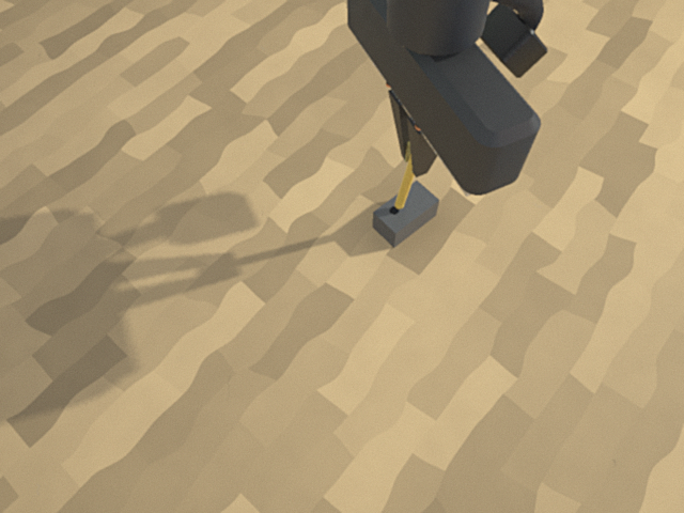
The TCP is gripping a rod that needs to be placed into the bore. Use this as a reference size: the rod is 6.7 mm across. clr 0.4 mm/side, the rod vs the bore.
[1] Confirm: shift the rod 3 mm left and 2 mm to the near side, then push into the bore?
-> Not yet. Tilt the rod's rear end 6° left and 5° to the far side, pivoting on its tip. Then make that move, and push it straight in.
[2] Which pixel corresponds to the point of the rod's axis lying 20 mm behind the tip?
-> x=403, y=190
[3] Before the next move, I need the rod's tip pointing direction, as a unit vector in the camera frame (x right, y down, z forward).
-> [-0.07, 0.39, 0.92]
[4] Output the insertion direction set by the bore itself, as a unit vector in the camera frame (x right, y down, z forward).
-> [0.02, 0.48, 0.88]
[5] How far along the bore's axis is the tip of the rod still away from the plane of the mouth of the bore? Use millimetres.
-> 6 mm
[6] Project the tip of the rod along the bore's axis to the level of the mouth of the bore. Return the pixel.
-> x=398, y=209
